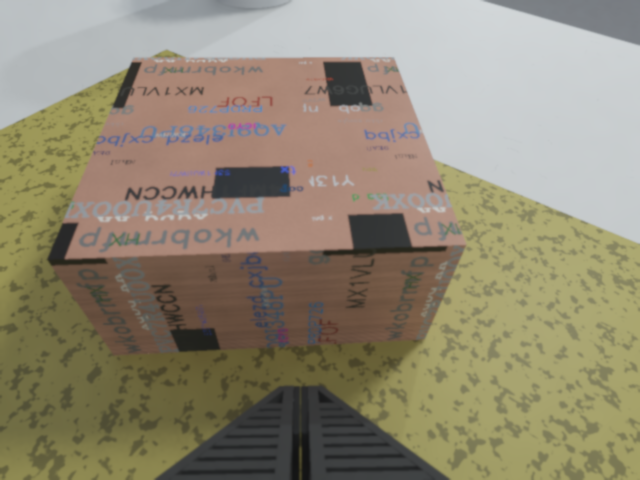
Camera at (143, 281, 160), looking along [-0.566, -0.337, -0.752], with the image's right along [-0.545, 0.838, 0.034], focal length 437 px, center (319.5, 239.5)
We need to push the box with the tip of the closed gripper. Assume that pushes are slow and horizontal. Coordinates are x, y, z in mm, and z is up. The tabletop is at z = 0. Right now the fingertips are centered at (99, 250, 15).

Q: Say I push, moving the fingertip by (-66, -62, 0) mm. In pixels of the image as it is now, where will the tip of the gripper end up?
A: (271, 212)

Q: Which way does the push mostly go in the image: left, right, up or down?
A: up

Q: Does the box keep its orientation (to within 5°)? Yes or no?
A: Yes
